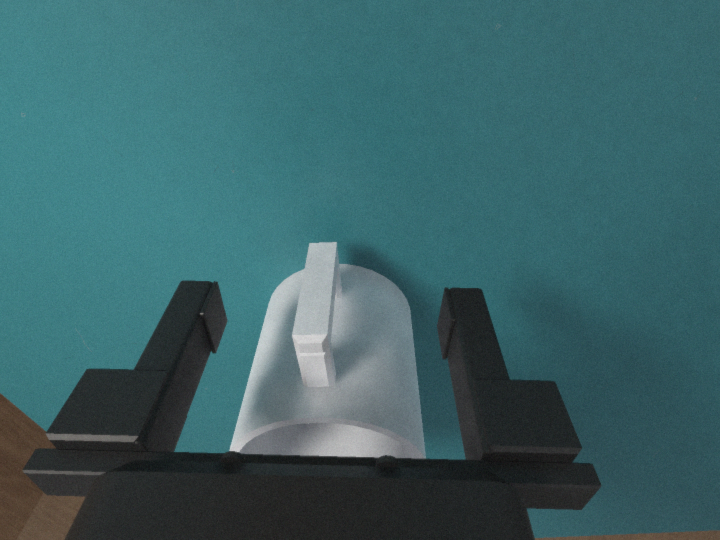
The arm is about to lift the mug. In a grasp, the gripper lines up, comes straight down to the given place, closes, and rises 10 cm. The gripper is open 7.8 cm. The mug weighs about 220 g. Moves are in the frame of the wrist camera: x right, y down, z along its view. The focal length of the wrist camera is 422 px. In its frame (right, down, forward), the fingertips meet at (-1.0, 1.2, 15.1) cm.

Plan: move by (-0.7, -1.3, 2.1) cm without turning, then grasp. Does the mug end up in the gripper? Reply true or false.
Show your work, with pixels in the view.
Open fingertips: (222, 265) and (413, 270)
Their height above the table: 3.7 cm
Way in: clear.
The fingers overlap it by 3.9 cm from their tips.
Width at the pads: 1.2 cm
Once gripped, the pads press on it head-on.
Weight: about 220 g
Center of mass: (334, 364), 5.7 cm horizontally from the middle of where it's gripped
The pads can hold that.
Answer: true
